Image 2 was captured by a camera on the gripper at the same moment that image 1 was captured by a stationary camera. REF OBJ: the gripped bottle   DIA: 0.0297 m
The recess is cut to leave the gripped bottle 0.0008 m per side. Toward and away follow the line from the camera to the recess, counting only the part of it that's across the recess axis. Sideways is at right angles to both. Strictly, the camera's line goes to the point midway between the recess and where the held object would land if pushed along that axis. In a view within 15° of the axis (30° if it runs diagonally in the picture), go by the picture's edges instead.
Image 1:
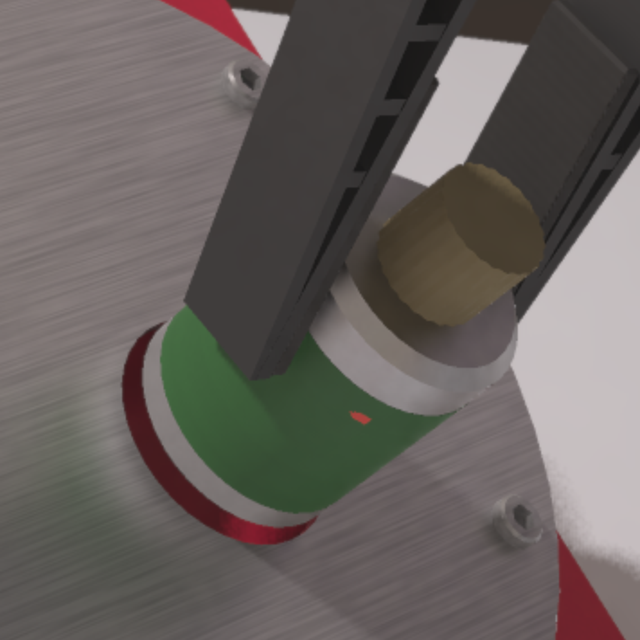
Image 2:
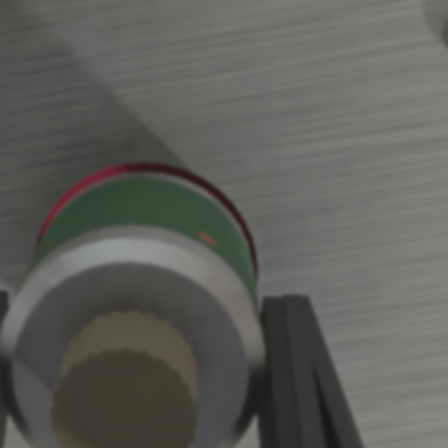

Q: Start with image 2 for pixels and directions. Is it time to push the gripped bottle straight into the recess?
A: Yes. It's lined up and straight, so slide it straight in.
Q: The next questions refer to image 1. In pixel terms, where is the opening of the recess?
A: (226, 430)
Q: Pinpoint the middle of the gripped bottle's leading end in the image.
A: (232, 425)
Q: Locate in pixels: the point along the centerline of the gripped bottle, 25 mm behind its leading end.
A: (357, 326)
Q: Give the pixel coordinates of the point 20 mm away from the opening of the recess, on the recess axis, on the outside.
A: (324, 351)
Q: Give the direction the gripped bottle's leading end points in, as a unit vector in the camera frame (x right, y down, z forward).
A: [-0.51, 0.54, 0.67]
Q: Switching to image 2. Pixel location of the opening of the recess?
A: (144, 272)
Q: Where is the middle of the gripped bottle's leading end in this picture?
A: (144, 275)
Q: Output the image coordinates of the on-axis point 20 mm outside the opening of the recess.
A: (138, 318)
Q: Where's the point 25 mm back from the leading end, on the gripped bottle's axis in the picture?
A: (135, 334)
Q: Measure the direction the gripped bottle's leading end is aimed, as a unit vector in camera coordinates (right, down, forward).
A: [0.06, -0.29, 0.95]
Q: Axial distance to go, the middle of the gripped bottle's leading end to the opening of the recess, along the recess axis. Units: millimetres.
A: 1 mm
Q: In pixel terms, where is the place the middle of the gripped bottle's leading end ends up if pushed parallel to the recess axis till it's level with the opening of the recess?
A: (144, 272)
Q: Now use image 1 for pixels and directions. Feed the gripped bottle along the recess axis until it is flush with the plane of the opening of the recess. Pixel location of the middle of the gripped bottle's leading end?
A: (226, 430)
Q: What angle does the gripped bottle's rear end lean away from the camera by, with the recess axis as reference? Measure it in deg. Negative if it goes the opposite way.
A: 0
